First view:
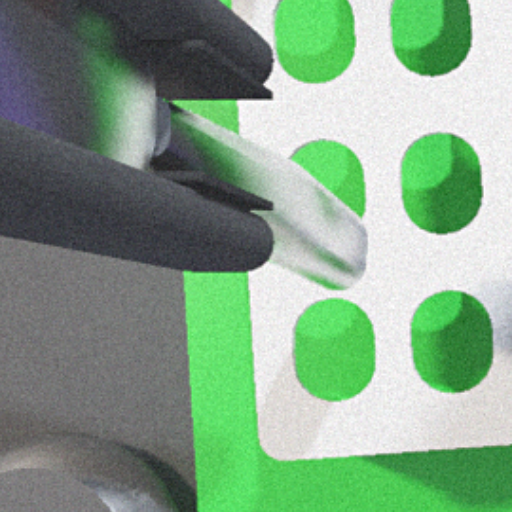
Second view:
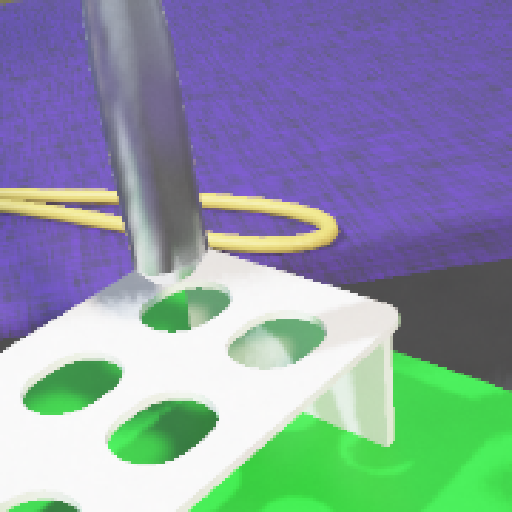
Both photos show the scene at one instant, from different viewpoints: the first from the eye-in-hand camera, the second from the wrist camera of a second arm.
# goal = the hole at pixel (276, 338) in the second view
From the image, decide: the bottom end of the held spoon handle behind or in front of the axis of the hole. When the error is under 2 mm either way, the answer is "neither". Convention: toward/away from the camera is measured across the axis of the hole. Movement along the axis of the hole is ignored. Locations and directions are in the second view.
In front
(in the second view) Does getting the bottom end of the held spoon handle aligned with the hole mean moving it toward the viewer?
No
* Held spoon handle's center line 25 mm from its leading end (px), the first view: (307, 230)
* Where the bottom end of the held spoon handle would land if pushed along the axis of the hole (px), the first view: (370, 266)
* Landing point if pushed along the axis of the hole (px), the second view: (187, 366)
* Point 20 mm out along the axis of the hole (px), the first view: (305, 346)
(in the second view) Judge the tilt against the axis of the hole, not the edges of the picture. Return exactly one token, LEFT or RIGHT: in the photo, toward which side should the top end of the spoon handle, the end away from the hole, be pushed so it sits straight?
RIGHT
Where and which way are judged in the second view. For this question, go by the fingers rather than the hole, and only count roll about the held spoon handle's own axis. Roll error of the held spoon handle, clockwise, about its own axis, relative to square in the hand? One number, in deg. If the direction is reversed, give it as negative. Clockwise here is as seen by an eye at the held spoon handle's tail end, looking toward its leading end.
+2
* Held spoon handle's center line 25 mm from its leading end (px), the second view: (151, 156)
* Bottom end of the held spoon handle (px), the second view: (174, 273)
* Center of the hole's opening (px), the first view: (334, 349)
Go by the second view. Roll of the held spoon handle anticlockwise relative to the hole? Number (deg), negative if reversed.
-6
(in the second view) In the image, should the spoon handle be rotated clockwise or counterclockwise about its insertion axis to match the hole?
counterclockwise
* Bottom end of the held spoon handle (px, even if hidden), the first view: (342, 253)
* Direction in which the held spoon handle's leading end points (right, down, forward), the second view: [0.18, 0.88, 0.43]
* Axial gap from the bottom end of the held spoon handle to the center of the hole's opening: 22 mm
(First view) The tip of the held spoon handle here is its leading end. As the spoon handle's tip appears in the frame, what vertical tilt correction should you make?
Tip tilted up
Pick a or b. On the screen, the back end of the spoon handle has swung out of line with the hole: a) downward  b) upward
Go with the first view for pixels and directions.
b
